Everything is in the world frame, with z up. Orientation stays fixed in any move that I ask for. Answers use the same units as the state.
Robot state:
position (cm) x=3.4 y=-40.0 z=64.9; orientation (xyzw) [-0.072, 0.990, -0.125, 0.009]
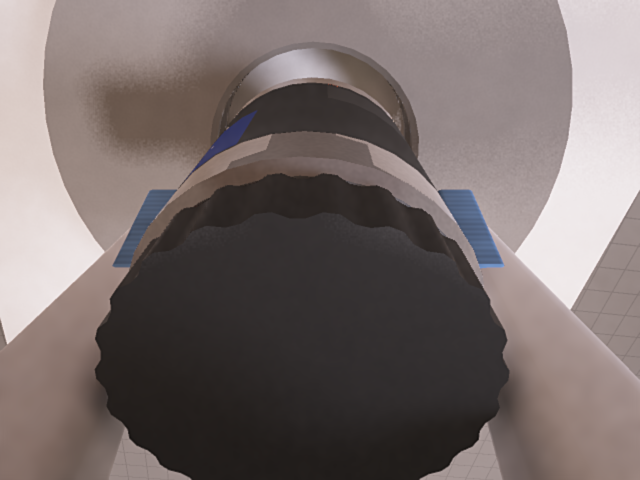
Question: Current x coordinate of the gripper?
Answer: 3.4 cm
